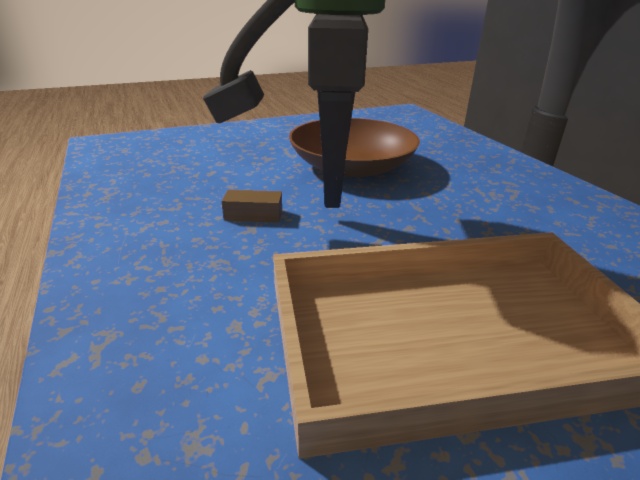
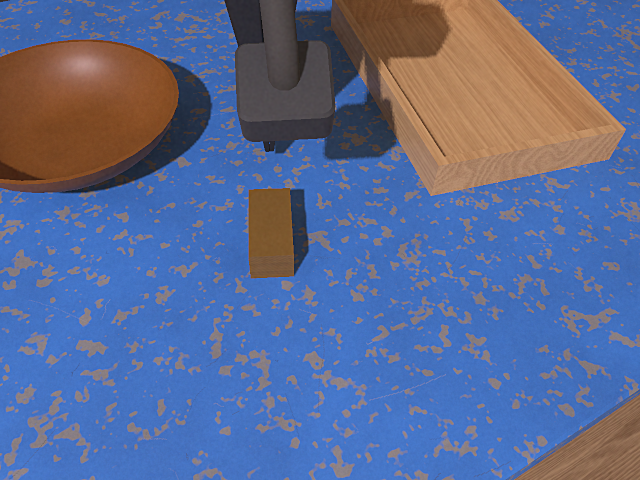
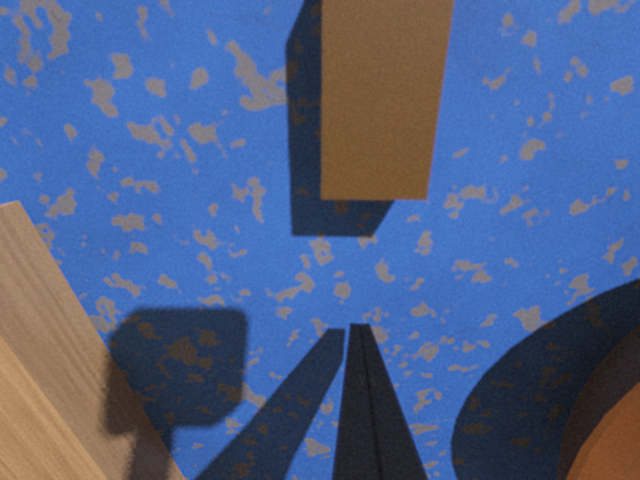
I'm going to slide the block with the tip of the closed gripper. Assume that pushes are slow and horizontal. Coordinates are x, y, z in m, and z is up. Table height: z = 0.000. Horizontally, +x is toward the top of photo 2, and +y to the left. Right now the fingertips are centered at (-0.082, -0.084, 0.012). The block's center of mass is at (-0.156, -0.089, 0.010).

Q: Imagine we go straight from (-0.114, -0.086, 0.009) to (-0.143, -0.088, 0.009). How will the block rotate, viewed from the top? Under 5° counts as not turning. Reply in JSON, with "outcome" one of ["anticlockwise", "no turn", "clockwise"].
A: {"outcome": "no turn"}
